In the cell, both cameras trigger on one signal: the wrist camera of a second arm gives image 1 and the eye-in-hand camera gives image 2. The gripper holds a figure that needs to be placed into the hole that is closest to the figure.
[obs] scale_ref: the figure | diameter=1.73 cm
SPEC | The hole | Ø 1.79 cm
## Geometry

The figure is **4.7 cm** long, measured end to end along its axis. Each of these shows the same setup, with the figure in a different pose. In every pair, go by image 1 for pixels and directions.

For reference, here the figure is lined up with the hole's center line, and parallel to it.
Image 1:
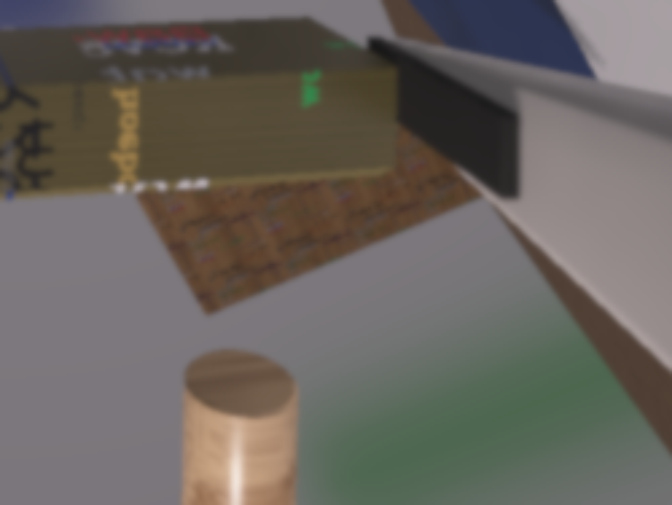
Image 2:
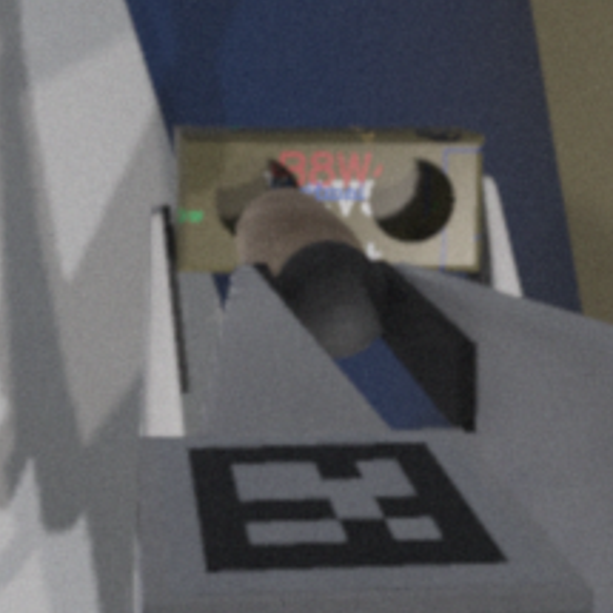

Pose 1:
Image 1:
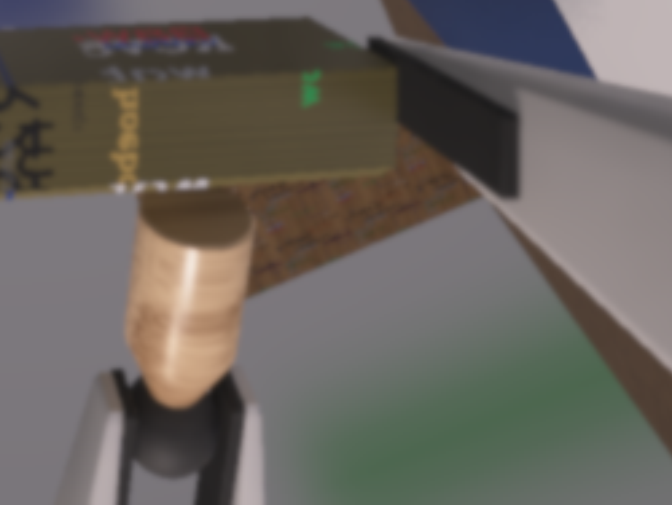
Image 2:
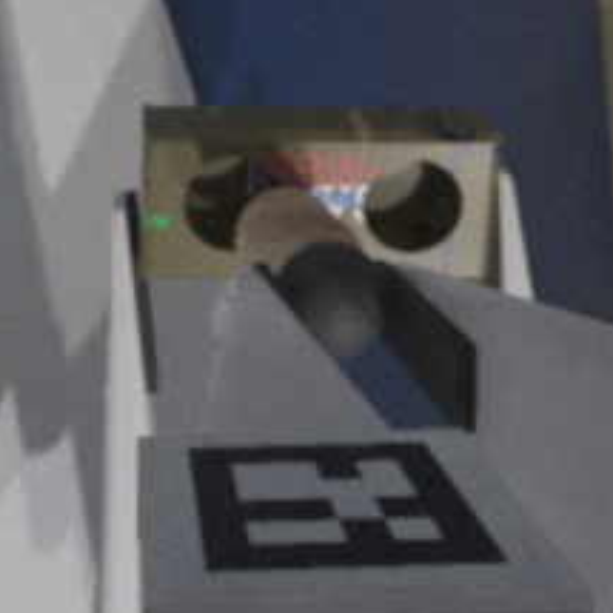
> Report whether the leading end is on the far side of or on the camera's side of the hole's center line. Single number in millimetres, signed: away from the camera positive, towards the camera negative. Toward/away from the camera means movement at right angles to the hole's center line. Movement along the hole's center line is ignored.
-5
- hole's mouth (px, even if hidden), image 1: (244, 146)

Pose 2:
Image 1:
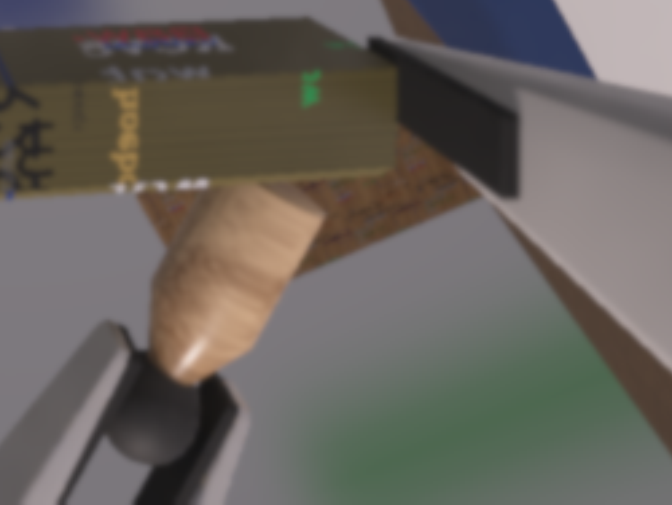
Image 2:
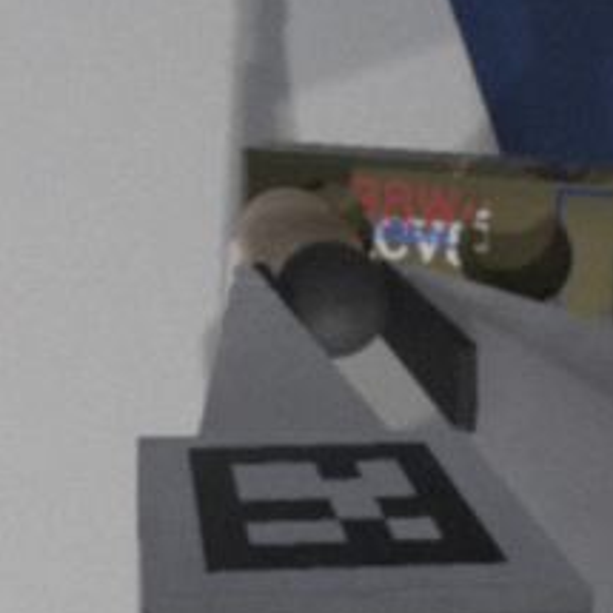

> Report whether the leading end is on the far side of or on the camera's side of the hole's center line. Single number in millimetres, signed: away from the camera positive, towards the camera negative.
1
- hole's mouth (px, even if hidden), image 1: (244, 146)
